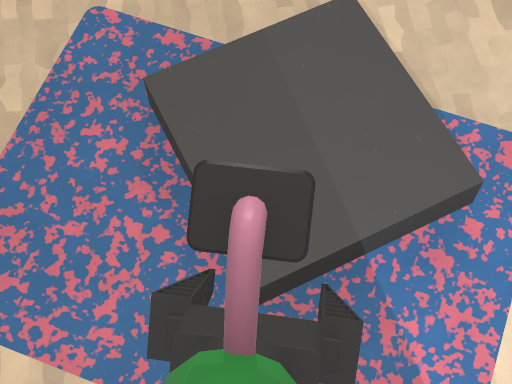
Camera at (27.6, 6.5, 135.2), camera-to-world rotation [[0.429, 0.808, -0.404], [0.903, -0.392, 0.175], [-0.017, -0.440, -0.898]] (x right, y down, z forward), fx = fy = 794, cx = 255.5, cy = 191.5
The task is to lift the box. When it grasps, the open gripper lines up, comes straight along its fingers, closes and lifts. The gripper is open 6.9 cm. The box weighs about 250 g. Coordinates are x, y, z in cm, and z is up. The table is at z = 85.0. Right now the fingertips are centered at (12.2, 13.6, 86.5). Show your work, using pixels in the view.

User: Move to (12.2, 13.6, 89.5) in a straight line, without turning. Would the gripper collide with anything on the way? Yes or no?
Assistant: Path of the gripper's tip: (266, 288) to (266, 271)
Height above the table: 1.5 cm to 4.5 cm
Nothing is in the way.
Answer: No
